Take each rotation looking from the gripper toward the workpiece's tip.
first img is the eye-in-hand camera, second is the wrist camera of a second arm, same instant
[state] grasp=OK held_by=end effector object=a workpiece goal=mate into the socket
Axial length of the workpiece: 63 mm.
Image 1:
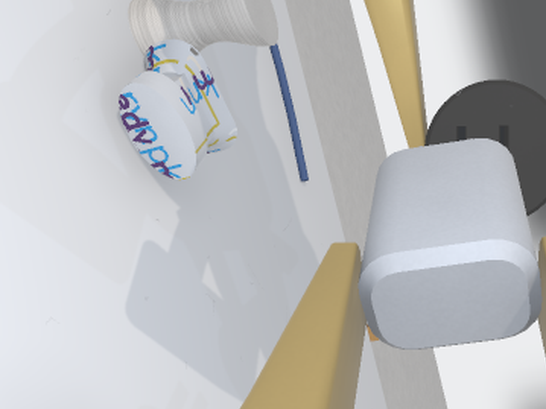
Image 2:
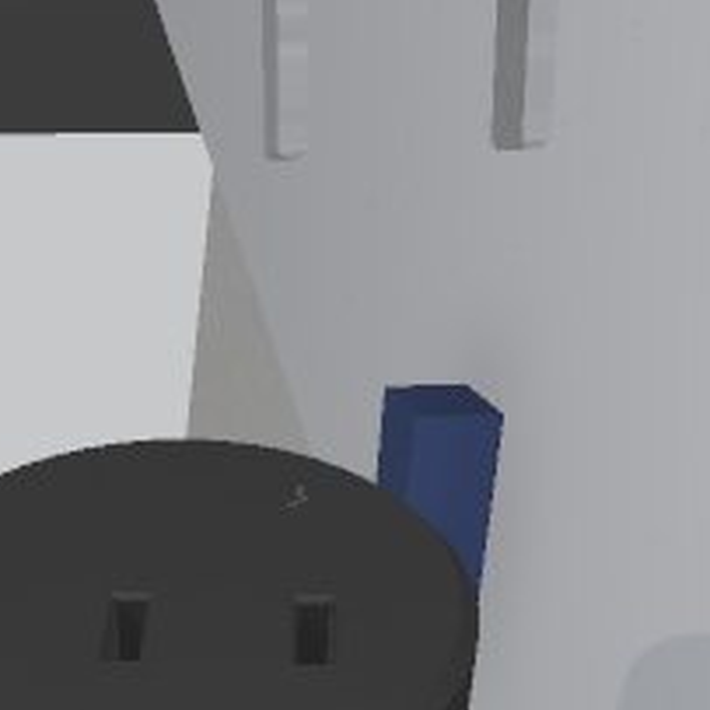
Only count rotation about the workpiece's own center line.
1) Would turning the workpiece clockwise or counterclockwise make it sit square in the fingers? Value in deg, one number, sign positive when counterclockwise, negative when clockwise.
-7

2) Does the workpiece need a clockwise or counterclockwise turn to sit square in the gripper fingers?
clockwise
